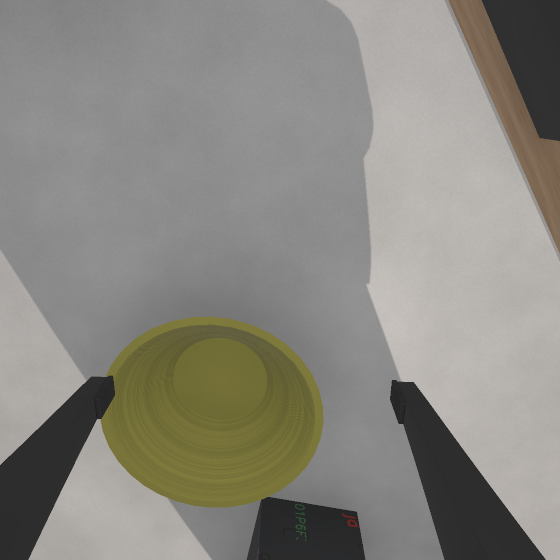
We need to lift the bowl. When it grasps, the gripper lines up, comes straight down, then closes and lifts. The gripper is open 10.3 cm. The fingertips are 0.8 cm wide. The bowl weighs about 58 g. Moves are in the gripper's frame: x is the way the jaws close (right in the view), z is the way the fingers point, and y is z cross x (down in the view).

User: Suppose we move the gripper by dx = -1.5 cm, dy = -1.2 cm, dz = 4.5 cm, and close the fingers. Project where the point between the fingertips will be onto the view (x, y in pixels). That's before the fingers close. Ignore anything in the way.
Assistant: [225, 309]

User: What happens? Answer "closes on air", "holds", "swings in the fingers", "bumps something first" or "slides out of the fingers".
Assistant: slides out of the fingers

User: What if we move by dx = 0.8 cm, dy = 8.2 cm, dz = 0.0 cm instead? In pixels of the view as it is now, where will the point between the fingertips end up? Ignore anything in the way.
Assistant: [273, 554]

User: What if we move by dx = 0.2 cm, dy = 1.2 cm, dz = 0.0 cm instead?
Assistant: [257, 413]

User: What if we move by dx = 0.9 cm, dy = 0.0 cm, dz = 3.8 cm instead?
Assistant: [277, 342]

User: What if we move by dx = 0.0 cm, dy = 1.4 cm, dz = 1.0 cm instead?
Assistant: [254, 404]

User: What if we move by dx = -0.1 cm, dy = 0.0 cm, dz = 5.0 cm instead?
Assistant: [256, 329]

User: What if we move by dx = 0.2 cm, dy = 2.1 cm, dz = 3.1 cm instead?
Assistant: [260, 392]

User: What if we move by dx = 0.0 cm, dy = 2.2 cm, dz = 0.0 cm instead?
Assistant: [252, 436]
